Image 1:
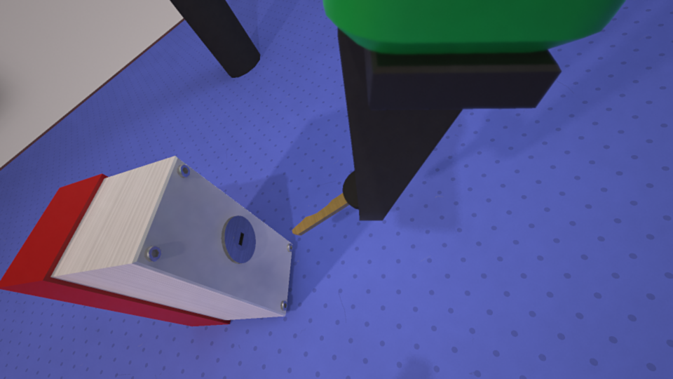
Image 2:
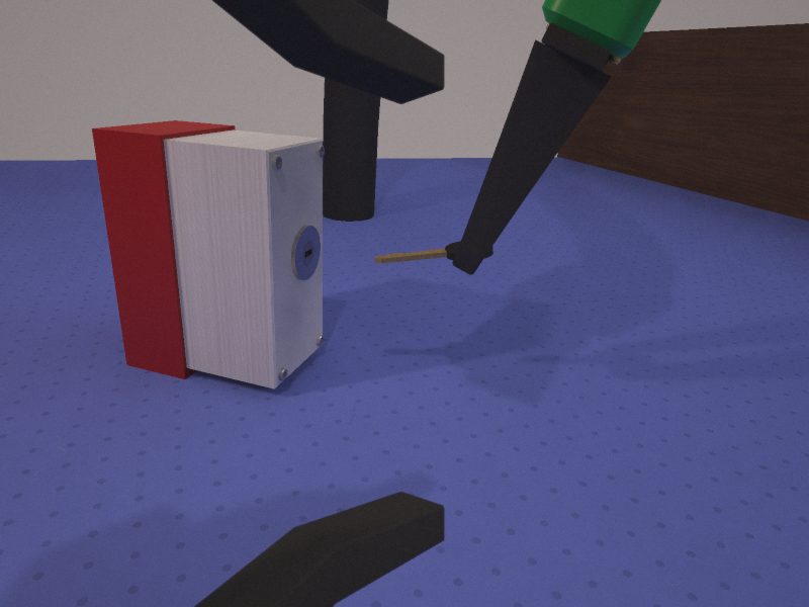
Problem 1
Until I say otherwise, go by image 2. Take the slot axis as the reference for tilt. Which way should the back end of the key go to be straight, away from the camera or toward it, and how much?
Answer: Toward the camera, 15 degrees.
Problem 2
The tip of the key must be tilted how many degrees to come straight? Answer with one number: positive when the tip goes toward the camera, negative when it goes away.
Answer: -15°
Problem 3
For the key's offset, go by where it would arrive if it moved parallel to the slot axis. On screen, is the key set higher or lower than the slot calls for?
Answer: higher
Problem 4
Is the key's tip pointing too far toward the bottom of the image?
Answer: Yes
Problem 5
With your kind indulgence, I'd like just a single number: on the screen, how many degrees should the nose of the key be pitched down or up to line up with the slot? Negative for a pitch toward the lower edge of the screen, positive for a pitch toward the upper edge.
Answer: +15°
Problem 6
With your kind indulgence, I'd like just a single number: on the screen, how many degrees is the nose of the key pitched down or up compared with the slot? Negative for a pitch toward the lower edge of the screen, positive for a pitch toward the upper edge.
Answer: -15°
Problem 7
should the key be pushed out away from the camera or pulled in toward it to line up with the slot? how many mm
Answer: pushed out away from the camera, 4.1 mm
